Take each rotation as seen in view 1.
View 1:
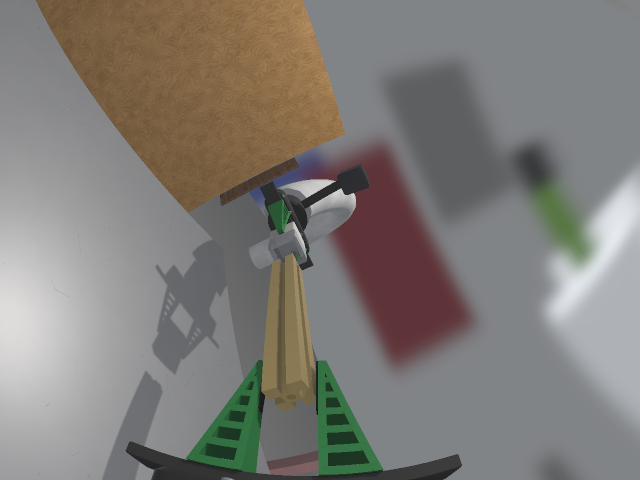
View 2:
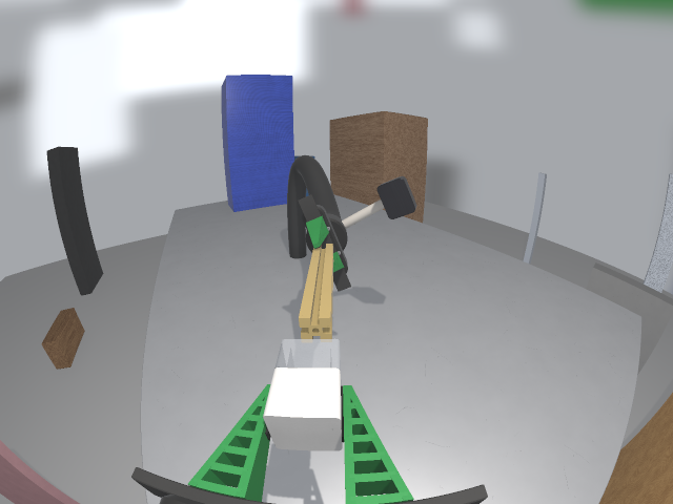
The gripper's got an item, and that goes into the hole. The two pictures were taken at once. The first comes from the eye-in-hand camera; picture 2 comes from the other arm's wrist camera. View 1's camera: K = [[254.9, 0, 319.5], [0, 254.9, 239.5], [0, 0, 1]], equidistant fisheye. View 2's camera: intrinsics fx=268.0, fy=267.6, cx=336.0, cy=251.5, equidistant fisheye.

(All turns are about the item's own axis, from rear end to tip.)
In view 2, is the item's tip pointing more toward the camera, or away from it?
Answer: Toward
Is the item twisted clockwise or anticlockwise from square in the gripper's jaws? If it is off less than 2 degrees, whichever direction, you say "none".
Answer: Anticlockwise
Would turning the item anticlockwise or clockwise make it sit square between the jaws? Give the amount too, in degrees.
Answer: Clockwise, 21 degrees
